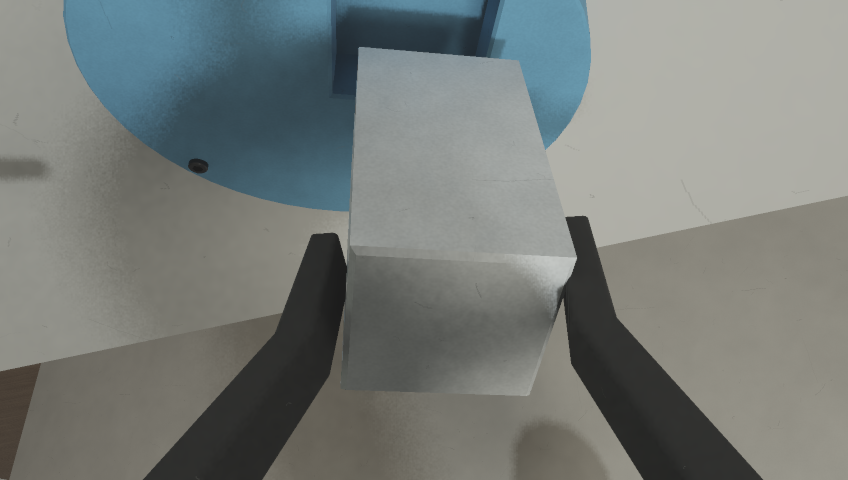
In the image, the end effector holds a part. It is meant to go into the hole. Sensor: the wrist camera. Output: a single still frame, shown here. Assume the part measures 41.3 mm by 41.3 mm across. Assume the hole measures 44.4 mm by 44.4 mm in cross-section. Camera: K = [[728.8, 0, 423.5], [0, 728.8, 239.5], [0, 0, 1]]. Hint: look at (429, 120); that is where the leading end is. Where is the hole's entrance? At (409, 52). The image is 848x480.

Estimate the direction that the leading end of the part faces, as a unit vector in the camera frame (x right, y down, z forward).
[-0.05, -0.66, 0.75]
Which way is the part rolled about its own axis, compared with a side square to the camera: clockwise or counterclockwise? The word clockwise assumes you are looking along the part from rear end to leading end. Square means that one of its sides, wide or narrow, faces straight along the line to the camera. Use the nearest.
clockwise
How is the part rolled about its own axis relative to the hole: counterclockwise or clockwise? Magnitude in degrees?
1° clockwise
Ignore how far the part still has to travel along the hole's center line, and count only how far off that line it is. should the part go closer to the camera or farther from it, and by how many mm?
closer to the camera, 3.4 mm
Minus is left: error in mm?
6.2 mm
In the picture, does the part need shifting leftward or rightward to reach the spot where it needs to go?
It needs shifting leftward.
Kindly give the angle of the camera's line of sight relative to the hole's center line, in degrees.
48
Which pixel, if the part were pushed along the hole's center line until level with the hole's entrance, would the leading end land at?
(430, 61)
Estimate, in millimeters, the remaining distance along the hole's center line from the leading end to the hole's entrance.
21.1 mm
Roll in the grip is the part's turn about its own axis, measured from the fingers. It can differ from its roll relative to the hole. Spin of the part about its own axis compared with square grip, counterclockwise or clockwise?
clockwise
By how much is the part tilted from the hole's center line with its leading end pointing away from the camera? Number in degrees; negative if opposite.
20
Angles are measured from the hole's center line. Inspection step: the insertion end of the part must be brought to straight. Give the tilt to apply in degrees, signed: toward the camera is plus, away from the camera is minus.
20°
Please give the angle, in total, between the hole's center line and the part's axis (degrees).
21
